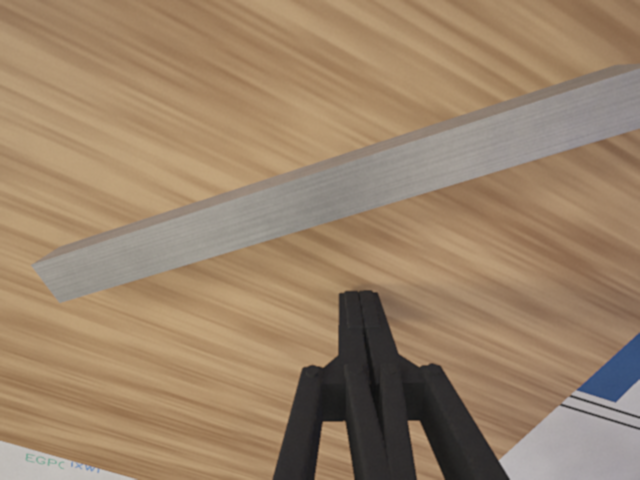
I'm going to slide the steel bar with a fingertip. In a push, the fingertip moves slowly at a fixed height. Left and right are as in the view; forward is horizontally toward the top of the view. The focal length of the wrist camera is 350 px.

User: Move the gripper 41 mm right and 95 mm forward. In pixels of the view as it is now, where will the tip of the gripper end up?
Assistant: (477, 102)

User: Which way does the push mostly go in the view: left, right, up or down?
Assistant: up

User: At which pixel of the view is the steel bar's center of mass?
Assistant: (313, 194)

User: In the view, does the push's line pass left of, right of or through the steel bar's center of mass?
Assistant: Right of it

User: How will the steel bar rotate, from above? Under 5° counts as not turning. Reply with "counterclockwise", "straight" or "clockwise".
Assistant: counterclockwise
